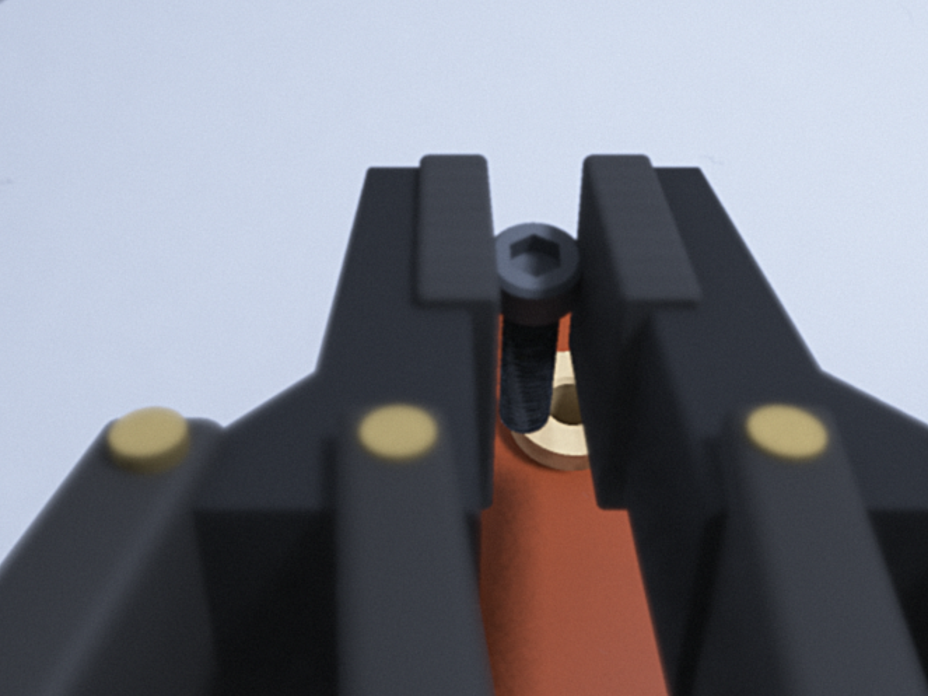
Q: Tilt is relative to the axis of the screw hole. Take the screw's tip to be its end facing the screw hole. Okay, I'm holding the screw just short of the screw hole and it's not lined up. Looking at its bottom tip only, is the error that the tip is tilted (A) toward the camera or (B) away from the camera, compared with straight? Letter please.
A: B

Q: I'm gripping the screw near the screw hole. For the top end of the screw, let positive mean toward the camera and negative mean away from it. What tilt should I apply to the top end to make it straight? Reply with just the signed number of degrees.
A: -2

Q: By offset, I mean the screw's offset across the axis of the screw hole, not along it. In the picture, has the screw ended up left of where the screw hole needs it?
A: Yes

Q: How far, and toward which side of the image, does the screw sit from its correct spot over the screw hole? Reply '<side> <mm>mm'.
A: left 5.3mm

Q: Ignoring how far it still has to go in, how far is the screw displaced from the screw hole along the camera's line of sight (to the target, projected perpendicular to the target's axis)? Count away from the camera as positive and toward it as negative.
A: -10.2 mm
